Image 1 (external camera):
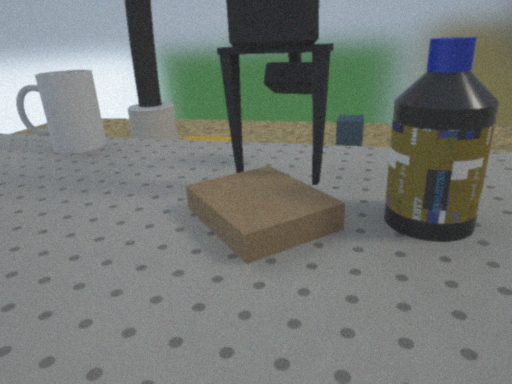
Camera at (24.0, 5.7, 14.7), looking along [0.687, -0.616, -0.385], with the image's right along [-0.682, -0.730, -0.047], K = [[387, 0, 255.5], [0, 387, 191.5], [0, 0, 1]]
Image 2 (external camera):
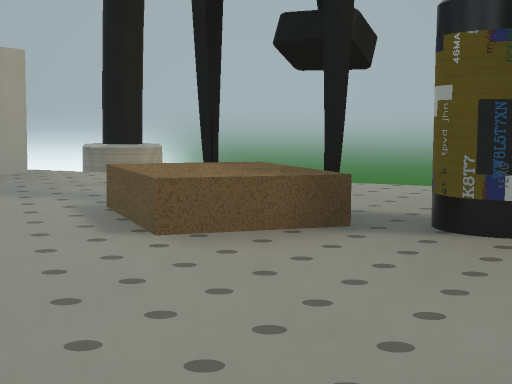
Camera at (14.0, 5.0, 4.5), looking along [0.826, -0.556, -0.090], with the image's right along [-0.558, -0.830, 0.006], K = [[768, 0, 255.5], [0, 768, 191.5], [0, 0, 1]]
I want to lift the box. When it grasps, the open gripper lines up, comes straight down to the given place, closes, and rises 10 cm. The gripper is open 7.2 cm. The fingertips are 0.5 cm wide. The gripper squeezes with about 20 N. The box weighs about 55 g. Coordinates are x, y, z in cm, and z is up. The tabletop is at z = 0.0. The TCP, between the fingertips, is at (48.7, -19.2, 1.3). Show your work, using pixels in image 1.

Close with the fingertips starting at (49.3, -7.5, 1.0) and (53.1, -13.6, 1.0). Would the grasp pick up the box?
Open fingertips: (169, 222) and (203, 188)
Their height above the table: 1.0 cm
Way in: clear.
The fingers overlap it by 1.3 cm from their tips.
They meet a corner or a slope.
That's too steep for friction to hold.
Answer: No
